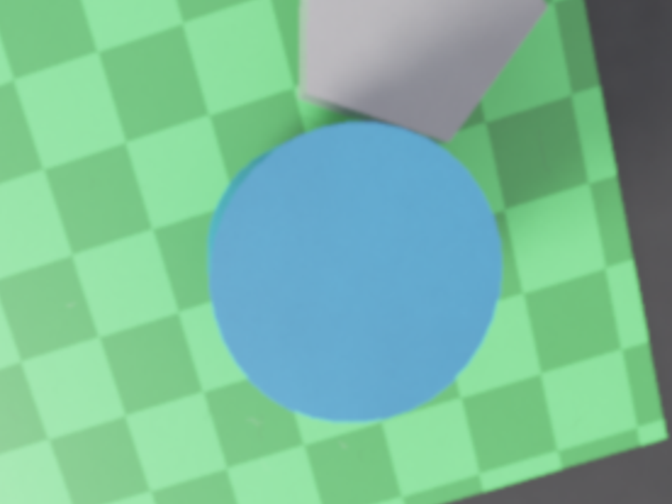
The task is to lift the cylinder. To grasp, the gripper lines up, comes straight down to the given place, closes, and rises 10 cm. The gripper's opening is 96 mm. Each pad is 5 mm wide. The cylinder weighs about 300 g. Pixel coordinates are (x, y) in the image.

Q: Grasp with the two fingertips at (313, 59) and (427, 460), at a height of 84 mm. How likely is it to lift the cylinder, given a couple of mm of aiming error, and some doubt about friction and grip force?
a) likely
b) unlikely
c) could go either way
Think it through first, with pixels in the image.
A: Way in: clear.
The fingers overlap it by 27 mm from their tips.
Width at the pads: 60 mm
Once gripped, the pads press on it about 10° from head-on.
Weight: about 300 g
Center of mass: (329, 261), 7 mm horizontally from the middle of where it's gripped
The pads can hold that.
Answer: a
